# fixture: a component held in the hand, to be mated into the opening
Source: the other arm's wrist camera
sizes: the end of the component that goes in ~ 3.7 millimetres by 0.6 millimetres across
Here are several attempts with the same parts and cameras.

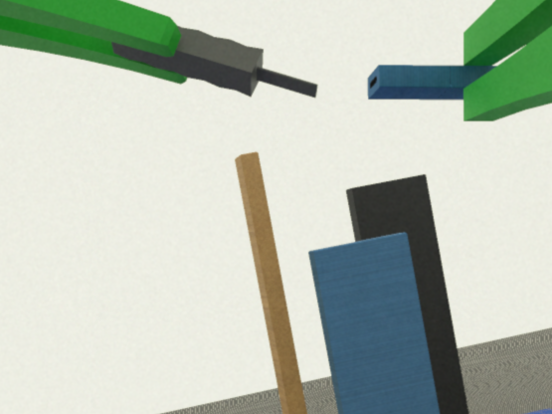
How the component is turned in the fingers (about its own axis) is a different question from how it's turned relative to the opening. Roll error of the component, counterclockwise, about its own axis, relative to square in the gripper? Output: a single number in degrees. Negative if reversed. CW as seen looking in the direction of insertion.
+19

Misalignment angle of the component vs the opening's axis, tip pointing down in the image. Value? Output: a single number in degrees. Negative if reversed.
+16

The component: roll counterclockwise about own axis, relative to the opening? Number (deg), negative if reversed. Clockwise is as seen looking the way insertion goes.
+19

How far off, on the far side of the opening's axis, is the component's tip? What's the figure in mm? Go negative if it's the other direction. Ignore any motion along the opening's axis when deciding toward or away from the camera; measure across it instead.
+1

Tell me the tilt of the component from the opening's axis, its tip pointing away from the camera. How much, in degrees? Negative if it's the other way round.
-21
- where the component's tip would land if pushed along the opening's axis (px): (371, 91)
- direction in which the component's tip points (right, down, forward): [0.91, 0.35, -0.24]

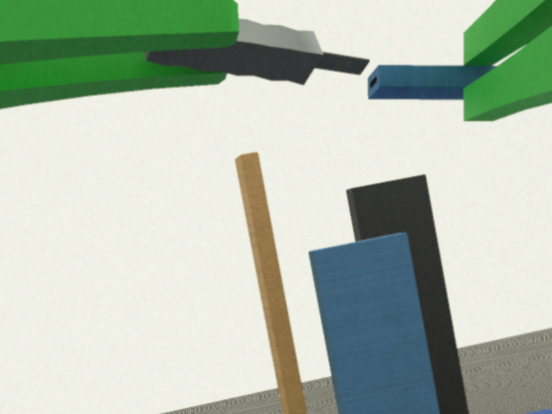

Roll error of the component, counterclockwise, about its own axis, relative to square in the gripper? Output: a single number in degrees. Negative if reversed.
+28

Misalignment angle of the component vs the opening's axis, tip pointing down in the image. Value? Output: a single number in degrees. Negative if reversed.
+7

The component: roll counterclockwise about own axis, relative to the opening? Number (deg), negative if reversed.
+28

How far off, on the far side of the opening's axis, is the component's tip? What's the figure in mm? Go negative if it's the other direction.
-2

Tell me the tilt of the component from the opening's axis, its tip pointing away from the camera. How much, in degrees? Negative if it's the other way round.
+20
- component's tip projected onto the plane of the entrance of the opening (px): (377, 67)
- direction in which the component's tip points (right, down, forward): [0.93, 0.03, 0.38]

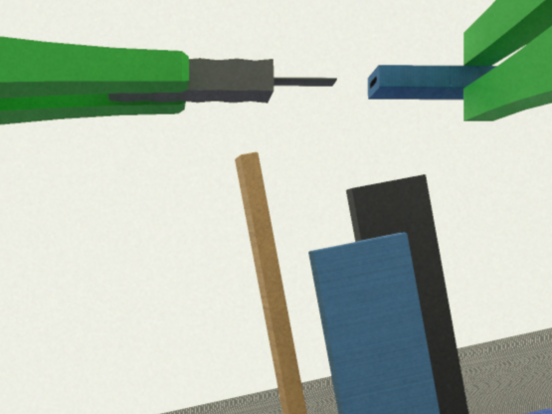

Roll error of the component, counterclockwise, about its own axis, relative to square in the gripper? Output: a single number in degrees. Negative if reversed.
0

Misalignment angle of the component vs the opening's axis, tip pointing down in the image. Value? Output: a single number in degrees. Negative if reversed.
0

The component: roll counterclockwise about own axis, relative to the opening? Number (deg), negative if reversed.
0

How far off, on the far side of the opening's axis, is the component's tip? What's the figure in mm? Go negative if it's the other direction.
0

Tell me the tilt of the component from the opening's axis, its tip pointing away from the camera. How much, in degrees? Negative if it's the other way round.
0
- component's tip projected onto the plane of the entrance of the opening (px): (373, 82)
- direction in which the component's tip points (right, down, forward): [1.00, 0.00, 0.02]

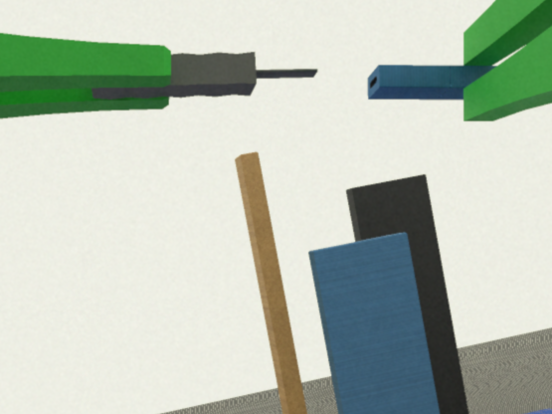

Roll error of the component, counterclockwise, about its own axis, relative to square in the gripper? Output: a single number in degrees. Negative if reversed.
0

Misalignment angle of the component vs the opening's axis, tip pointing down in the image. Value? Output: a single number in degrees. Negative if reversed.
-2

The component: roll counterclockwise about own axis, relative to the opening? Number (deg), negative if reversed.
0

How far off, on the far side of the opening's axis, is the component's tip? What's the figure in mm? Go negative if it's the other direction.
+2

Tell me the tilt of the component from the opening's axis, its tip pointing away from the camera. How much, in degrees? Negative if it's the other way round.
+2
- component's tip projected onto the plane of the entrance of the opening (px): (370, 73)
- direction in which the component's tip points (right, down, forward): [1.00, -0.04, 0.06]
